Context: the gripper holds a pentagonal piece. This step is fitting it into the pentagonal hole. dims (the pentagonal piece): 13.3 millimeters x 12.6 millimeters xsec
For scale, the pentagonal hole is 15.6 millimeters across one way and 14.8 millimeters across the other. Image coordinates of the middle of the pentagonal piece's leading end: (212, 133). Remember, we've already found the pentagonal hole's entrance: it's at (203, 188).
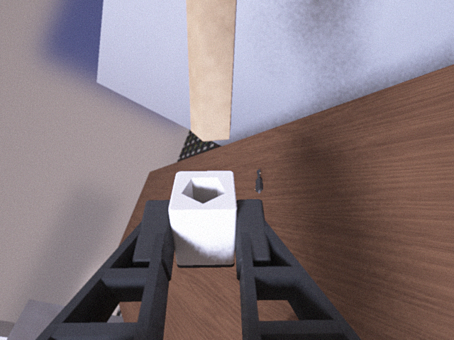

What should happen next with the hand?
Turn the pentagonal piece 24 degrees counterclockwise, as seen from its rear end. Shift the pentagonal piece 3.6 mm left and 3.2 mm towards the camera. Then slide it straight in.

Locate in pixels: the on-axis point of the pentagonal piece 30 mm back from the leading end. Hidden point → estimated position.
(213, 29)

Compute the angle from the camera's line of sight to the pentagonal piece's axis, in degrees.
64 degrees

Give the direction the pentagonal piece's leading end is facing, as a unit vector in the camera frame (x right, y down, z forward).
[-0.03, 0.83, 0.55]

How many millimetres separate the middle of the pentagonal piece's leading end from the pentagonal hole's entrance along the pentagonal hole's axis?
20.0 mm

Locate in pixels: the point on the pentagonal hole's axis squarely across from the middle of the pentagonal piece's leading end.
(201, 138)

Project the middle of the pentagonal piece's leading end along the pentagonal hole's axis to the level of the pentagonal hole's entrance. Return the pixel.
(213, 183)
